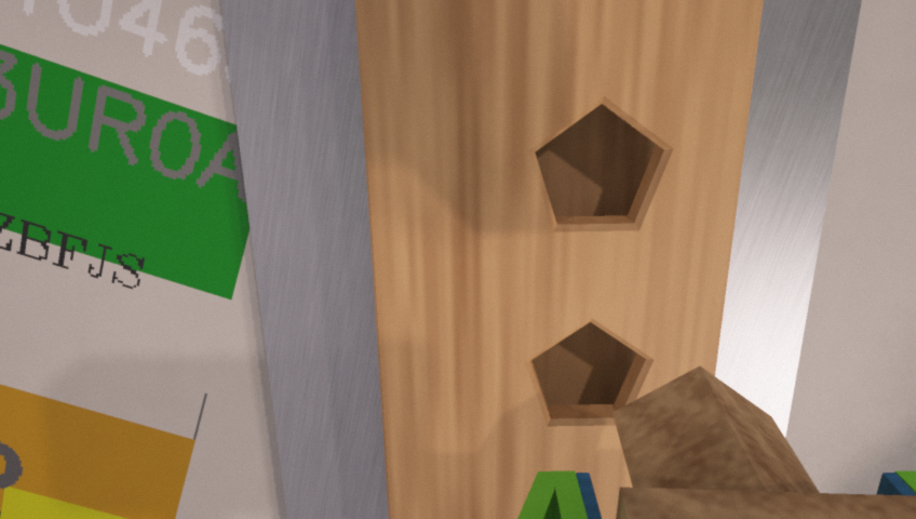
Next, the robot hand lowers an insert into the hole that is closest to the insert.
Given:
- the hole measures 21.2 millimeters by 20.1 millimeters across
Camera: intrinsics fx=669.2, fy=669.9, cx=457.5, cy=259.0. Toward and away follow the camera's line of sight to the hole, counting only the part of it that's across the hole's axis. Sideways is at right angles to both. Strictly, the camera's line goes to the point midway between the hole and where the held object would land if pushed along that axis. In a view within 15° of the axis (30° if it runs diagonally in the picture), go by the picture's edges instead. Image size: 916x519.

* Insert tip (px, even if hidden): (685, 429)
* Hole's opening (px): (588, 379)
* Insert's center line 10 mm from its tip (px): (708, 483)
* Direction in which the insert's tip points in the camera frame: [0.04, -0.40, 0.91]
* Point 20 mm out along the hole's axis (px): (611, 444)
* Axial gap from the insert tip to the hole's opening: 33 mm
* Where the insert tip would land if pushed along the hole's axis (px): (626, 322)
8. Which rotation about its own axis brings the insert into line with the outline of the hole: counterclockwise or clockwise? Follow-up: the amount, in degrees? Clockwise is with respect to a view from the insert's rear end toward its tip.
1.0 deg counterclockwise
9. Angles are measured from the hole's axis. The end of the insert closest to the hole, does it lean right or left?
It leans right.
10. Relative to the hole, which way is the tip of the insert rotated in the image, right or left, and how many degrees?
Right, 3.9 degrees
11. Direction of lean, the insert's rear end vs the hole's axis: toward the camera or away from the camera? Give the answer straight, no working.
Away
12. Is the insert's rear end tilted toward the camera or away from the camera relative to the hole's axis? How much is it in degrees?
2.4 deg away
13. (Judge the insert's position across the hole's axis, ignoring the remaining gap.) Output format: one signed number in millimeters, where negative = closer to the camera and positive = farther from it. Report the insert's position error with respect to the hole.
-8
